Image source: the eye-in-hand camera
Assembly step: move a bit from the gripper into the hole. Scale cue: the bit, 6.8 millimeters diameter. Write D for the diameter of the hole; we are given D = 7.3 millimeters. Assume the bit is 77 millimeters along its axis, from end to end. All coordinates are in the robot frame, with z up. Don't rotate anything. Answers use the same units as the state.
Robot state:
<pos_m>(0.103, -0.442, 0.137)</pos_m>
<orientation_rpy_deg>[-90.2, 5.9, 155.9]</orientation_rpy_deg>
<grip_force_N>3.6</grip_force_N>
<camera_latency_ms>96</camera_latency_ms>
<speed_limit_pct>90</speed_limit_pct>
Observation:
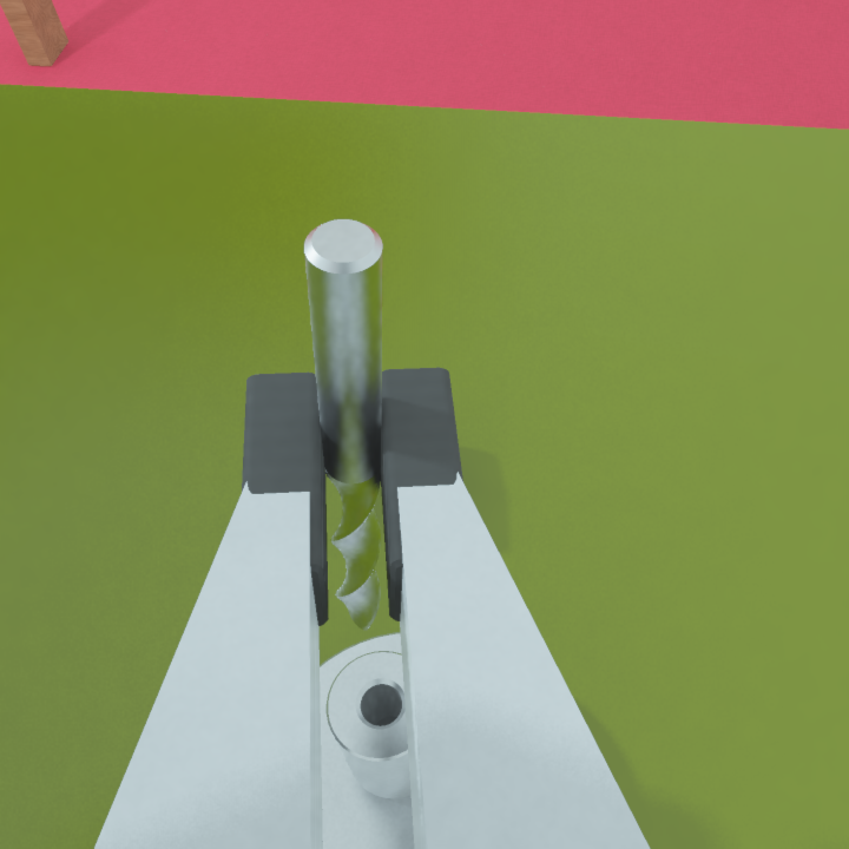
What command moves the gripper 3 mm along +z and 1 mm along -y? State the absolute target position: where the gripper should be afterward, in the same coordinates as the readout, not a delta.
(0.103, -0.443, 0.140)
